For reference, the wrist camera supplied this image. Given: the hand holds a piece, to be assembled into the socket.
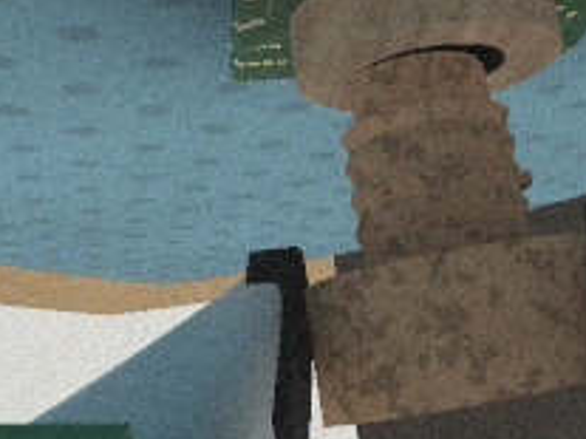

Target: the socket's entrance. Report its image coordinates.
[430, 70]
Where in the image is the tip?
[415, 75]
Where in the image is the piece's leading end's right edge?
[479, 63]
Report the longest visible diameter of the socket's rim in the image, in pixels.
151 px
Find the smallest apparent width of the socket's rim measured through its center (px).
46 px
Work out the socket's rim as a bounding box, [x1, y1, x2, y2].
[355, 43, 504, 95]
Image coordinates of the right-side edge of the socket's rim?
[505, 57]
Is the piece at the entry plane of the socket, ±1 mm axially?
Yes
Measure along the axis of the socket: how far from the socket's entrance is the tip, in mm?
0.3 mm
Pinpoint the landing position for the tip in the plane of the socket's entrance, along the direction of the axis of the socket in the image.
[415, 72]
